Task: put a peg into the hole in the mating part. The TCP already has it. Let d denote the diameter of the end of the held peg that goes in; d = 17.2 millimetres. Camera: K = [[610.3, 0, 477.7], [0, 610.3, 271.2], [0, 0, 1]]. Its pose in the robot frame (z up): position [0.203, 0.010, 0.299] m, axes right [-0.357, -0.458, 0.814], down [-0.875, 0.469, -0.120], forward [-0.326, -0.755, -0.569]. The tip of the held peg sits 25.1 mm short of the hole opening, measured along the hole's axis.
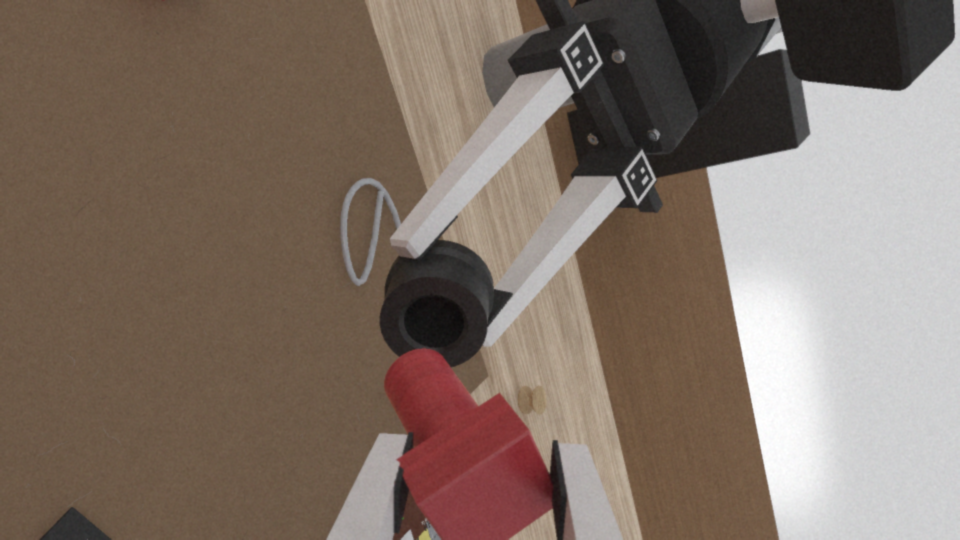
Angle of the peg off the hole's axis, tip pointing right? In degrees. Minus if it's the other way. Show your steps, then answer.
Tip at [416, 377]
30 mm back along its center line: [464, 453]
If it were straight, that would be at [398, 463]
The difference has a component of 62.7 px right
At about 4.64 px/mm, that's 62.7 / 4.64 = 13.5 mm
Its back end leans asin(13.5 / 30) = 27° that way, so its tip points left
So: -27
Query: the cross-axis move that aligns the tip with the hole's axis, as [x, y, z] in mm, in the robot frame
[-0.5, -0.8, 1.7]
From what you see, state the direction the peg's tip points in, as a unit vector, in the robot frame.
[0.25, -0.60, -0.76]
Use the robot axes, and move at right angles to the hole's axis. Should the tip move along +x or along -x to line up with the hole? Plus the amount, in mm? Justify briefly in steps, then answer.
Move right ≈ 1.8 mm, along [-0.54, -0.40, 0.74]
Move to the far side ≈ -0.6 mm, along [-0.84, 0.16, -0.52]
x: 1.8 × -0.54 + -0.6 × -0.84 = -0.5 mm
So: 0.5 mm -x
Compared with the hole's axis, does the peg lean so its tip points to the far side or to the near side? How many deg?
6° to the far side
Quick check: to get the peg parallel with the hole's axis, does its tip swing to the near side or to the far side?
near side
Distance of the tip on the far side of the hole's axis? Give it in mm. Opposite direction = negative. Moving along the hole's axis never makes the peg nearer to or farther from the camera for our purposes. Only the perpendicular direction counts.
+0.6
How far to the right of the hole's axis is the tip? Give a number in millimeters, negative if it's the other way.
-1.8
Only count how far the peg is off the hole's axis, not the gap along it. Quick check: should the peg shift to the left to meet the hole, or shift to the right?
It should shift to the right.
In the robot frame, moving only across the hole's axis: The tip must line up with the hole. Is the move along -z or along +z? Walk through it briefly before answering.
Move right ≈ 1.8 mm, along [-0.54, -0.40, 0.74]
Move to the far side ≈ -0.6 mm, along [-0.84, 0.16, -0.52]
z: 1.8 × 0.74 + -0.6 × -0.52 = 1.6 mm
So: +z
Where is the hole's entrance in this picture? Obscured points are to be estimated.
[433, 324]
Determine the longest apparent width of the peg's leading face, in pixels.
68
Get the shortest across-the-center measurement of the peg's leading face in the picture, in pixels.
51
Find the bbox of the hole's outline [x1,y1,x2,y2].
[403, 298, 463, 350]
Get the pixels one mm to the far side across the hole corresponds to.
2.9
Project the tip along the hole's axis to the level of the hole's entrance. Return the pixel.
[427, 325]
